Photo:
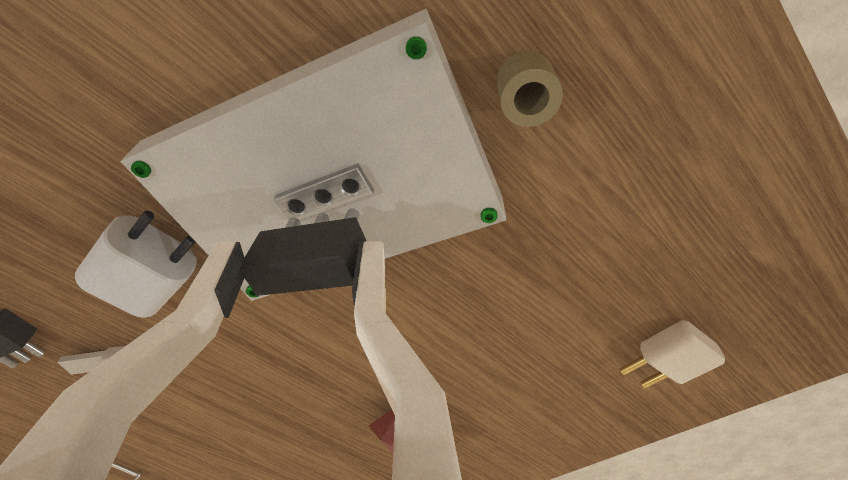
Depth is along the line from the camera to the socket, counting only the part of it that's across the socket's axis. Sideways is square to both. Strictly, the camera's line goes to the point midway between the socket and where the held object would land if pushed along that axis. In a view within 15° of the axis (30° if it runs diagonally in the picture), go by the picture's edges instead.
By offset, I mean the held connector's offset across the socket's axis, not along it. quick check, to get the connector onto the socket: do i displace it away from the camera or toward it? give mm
toward the camera, 1.9 mm
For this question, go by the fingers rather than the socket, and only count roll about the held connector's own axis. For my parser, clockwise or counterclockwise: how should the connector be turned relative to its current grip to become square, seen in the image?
clockwise
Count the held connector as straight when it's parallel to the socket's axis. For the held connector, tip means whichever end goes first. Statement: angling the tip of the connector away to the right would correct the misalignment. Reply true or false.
false
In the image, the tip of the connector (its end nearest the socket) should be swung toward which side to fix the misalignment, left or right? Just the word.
left
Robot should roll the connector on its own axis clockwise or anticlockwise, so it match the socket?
anticlockwise
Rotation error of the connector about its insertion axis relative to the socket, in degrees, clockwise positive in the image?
+8
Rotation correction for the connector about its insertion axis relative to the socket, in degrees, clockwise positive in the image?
-8
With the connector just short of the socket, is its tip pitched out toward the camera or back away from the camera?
Out toward the camera
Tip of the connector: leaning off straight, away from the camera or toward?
Toward
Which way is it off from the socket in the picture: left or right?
Right
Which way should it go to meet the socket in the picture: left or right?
Left
